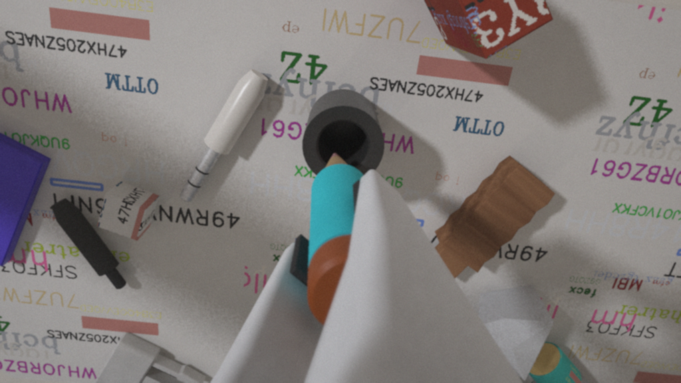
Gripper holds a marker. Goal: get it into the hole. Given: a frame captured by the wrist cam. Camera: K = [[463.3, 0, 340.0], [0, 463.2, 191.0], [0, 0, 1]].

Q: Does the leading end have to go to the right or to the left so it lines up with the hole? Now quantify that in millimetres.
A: right, 3.0 mm
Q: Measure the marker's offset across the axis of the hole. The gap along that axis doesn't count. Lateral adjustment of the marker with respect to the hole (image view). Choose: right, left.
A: Right
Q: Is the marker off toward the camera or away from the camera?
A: away from the camera
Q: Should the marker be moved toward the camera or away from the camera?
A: toward the camera
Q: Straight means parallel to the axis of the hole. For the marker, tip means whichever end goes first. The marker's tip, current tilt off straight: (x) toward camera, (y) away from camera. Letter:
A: y
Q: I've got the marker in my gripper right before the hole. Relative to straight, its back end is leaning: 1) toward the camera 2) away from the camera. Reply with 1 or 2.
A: 1
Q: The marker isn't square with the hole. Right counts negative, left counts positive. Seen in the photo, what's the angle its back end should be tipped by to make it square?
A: 3°
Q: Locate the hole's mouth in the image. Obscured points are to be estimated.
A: (343,146)
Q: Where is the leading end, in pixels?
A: (335,155)
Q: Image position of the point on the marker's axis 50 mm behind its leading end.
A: (341,204)
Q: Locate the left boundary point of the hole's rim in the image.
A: (318,146)
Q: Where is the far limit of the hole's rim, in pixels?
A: (343,170)
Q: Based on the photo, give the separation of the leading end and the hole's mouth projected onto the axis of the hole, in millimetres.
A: 0.2 mm
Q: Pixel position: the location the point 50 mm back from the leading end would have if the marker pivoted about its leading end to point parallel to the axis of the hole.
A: (333,211)
